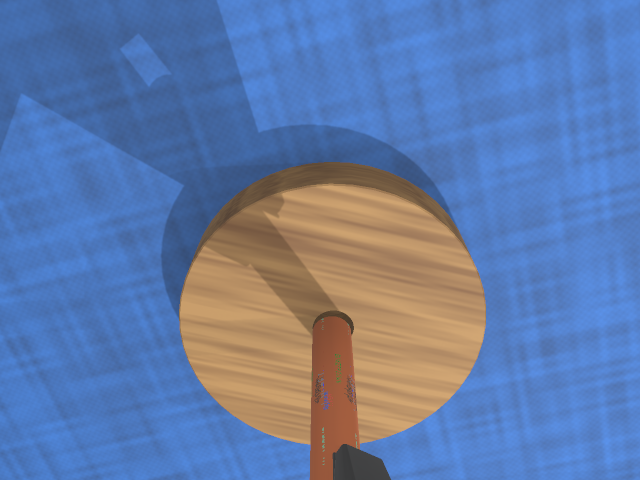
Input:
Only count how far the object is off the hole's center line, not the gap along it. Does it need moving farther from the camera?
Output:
No.
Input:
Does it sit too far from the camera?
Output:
Yes.
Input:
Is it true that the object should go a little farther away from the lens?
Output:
No
